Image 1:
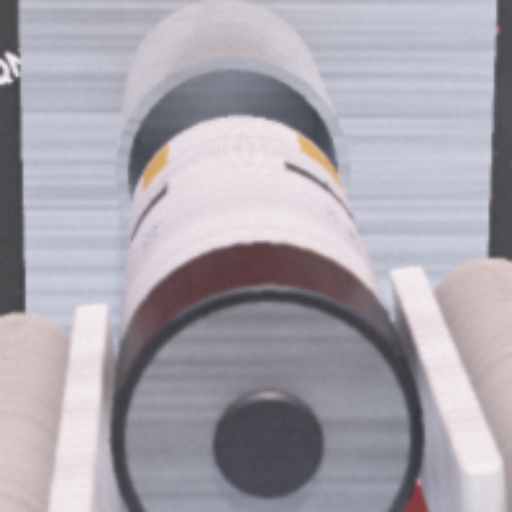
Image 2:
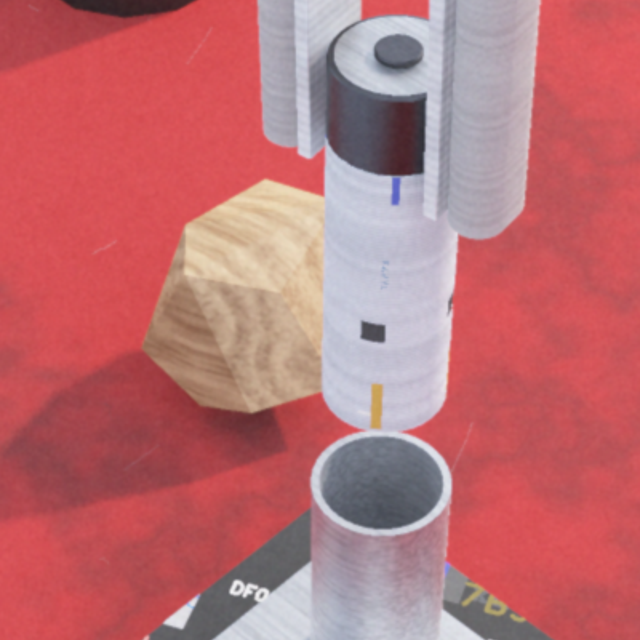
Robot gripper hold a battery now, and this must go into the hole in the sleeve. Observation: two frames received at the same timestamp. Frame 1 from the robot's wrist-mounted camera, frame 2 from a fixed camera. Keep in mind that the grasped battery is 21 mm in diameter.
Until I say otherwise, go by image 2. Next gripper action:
It's lined up and straight, so slide it straight in.
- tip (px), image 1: (239, 224)
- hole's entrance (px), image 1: (233, 174)
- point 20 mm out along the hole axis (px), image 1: (238, 213)
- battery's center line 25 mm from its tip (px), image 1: (247, 285)
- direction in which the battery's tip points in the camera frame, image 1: [-0.05, -0.28, 0.96]
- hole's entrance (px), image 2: (381, 481)
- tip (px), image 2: (384, 388)
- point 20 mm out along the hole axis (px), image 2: (384, 404)
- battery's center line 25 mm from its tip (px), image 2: (388, 280)
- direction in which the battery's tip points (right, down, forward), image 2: [-0.01, 0.70, 0.71]
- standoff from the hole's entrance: 24.1 mm
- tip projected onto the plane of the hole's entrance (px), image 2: (380, 482)
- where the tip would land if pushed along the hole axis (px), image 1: (233, 177)
